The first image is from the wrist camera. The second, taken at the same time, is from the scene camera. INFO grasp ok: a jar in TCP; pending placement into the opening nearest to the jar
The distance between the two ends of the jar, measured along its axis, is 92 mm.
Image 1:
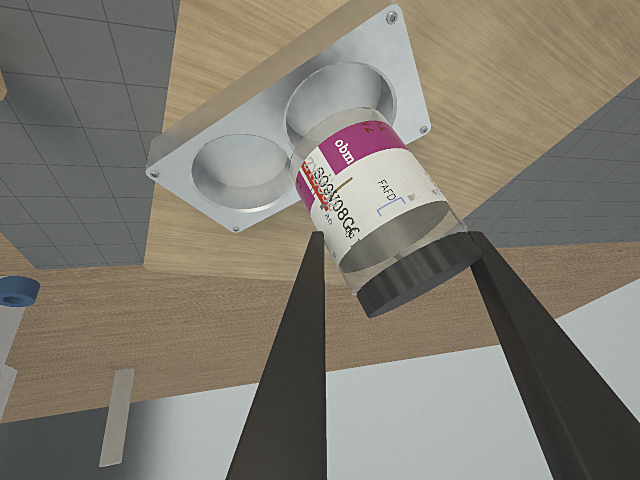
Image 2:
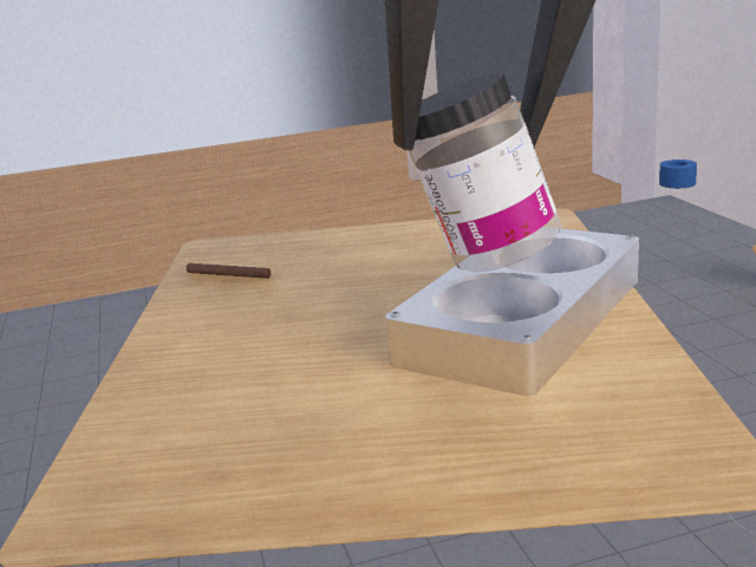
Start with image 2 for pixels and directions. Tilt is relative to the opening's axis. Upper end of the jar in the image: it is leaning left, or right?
left
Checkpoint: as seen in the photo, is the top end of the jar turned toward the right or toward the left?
left
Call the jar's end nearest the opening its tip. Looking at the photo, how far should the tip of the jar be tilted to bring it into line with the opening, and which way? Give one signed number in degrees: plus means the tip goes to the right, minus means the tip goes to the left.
-18°
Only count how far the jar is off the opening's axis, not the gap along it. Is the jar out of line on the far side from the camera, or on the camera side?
On the far side from the camera, 5 mm.
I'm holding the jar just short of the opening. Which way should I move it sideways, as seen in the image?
Left.
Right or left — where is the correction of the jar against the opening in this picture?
Left
